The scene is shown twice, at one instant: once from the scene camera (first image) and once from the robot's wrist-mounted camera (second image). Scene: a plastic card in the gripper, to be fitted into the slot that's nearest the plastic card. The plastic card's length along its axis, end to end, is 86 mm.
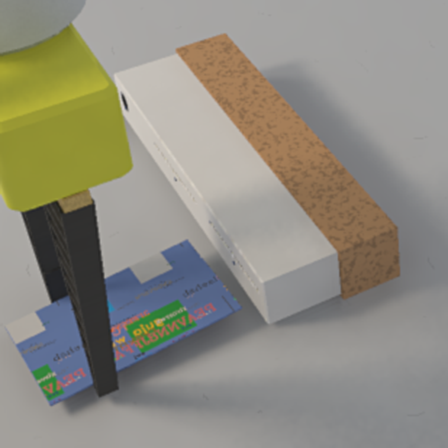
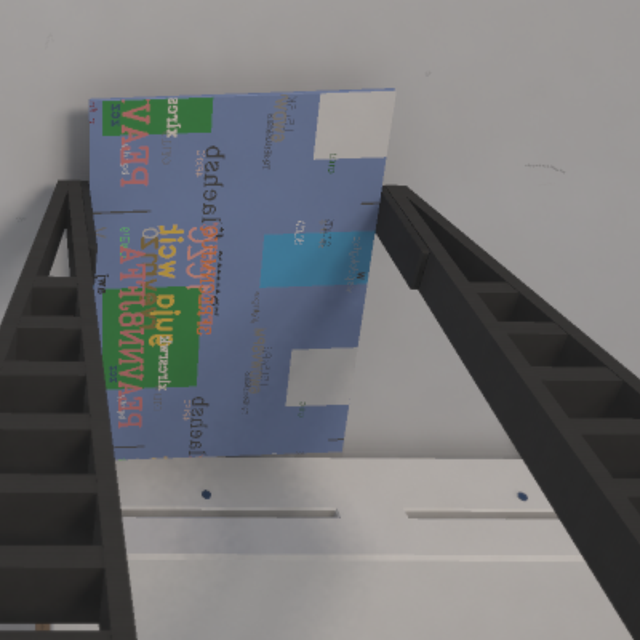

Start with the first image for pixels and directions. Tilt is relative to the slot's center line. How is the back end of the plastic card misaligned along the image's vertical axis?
Tilted down

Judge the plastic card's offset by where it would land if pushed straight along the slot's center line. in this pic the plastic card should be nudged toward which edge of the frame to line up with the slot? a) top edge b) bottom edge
a

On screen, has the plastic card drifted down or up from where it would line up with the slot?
Down

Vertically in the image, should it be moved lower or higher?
Higher

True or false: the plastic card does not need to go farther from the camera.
True
